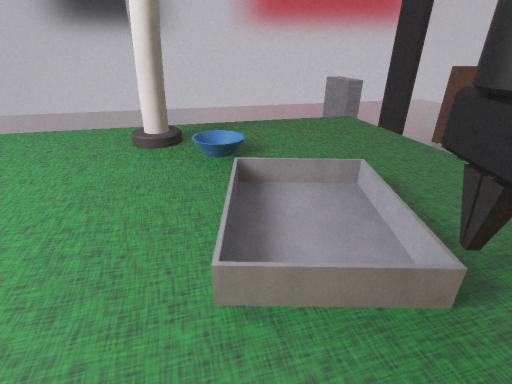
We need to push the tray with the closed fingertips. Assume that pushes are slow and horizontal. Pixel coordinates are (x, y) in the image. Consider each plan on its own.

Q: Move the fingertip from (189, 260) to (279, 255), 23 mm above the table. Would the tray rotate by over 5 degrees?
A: Yes

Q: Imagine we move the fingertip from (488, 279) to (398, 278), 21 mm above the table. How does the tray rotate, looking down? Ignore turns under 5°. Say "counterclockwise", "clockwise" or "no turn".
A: clockwise

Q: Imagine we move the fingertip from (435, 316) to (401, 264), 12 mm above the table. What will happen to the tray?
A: It slides, and turns counterclockwise by about 10° (seen from above).

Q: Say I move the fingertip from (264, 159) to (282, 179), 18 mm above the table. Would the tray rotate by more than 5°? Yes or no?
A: No

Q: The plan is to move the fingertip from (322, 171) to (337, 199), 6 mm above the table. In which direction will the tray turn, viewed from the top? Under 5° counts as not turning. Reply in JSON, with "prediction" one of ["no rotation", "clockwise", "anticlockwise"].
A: {"prediction": "clockwise"}

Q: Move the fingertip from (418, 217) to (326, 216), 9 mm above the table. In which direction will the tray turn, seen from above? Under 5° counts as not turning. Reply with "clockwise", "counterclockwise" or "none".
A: none

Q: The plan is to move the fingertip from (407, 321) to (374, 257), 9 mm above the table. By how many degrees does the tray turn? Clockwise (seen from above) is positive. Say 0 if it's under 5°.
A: -9

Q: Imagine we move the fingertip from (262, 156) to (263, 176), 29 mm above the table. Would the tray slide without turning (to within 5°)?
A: No.

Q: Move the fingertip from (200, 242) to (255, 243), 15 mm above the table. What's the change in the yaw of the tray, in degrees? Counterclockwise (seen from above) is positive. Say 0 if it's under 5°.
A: 9

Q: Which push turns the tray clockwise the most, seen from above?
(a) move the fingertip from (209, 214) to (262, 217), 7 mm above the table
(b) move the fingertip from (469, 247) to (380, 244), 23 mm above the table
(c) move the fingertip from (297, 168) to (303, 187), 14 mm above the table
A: (b)

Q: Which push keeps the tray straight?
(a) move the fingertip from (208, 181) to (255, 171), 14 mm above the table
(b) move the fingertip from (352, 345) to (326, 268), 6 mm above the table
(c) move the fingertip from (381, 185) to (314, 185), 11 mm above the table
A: (b)
